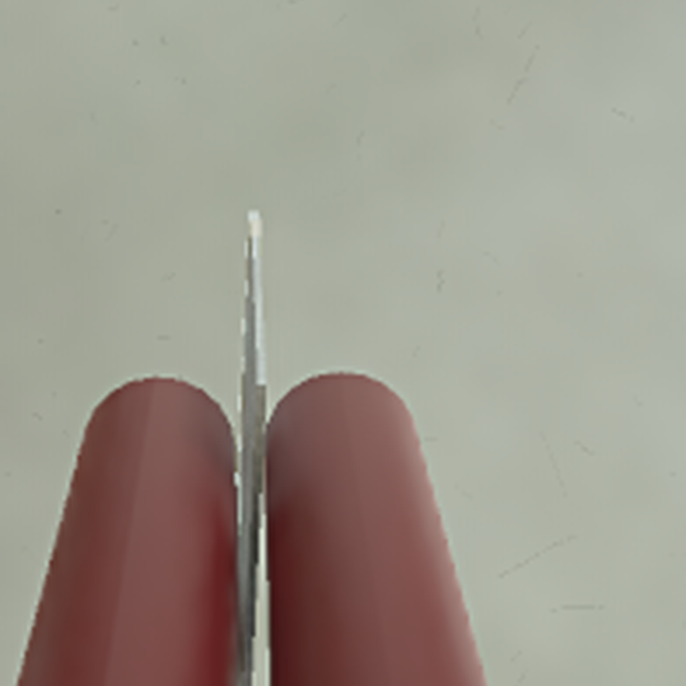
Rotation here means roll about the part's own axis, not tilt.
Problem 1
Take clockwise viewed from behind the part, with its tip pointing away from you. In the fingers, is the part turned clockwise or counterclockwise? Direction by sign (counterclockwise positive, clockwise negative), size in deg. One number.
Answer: -4
